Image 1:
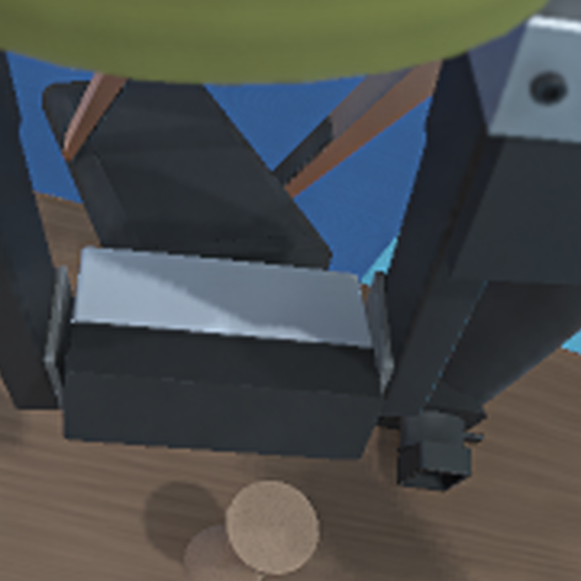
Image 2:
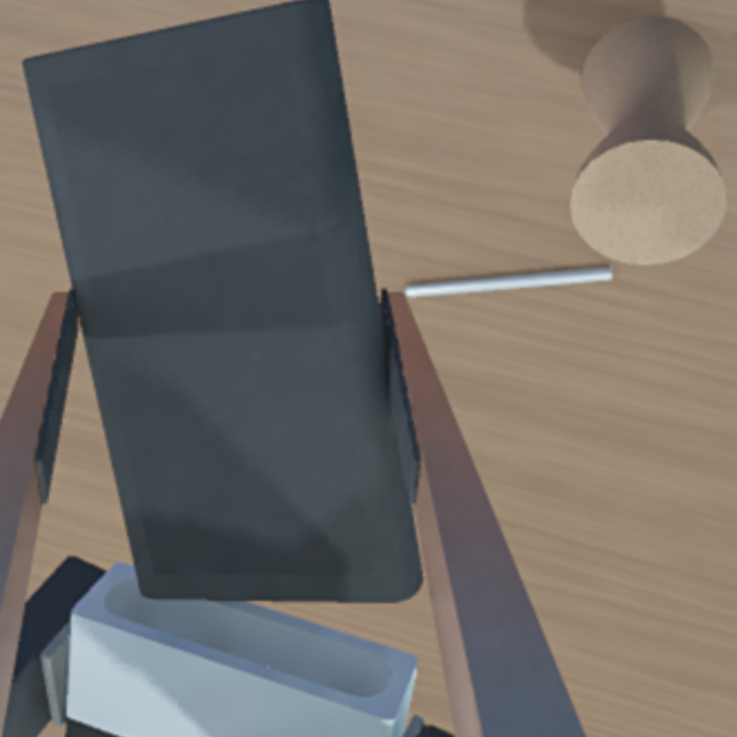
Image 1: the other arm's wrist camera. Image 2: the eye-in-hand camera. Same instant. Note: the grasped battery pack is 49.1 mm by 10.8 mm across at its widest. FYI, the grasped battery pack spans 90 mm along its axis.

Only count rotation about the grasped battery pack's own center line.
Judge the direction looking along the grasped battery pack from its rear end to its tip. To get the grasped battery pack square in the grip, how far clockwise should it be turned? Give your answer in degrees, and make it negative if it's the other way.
-23
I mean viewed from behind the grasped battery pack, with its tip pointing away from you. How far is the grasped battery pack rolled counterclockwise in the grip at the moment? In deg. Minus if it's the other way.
-23
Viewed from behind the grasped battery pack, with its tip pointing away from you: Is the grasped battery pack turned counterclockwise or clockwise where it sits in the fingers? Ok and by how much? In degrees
clockwise, 23°
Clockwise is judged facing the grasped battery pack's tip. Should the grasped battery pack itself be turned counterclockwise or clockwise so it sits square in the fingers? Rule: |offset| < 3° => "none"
clockwise
